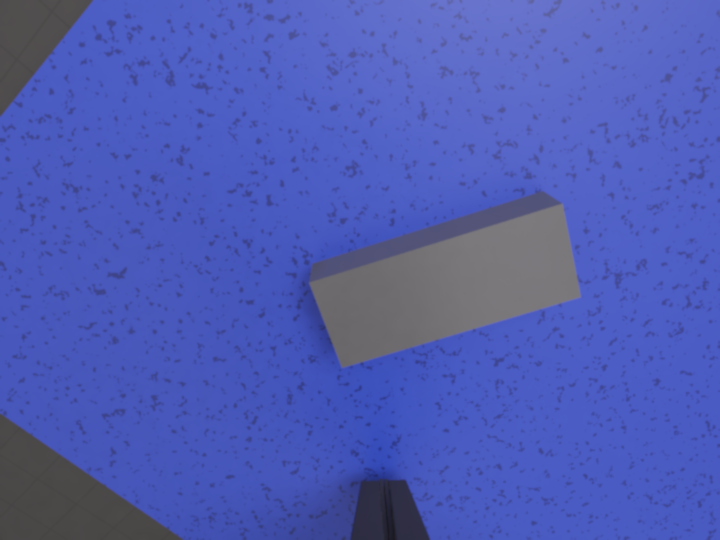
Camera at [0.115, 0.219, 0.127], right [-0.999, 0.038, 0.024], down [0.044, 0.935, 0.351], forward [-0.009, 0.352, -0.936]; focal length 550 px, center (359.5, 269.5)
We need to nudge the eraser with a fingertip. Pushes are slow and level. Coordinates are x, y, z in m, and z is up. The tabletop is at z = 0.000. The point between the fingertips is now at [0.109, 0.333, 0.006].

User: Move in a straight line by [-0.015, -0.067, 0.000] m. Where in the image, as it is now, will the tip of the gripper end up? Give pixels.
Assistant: [438, 273]

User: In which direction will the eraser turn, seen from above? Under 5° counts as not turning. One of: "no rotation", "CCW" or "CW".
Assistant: CW

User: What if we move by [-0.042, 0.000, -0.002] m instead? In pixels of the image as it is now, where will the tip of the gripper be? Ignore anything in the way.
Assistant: [531, 486]
